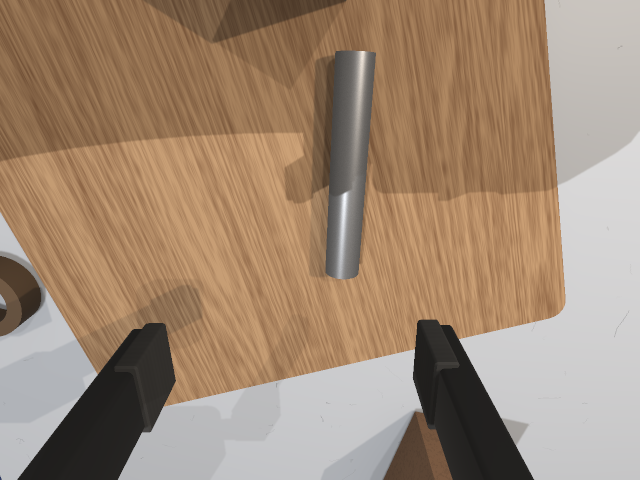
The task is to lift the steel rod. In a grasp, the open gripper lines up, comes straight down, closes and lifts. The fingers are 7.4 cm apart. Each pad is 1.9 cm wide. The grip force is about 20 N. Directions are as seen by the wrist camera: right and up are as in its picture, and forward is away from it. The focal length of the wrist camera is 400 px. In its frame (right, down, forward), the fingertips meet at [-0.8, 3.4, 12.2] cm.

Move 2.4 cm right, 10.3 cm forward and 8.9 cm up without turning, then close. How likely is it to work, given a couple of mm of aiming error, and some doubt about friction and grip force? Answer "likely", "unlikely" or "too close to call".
likely
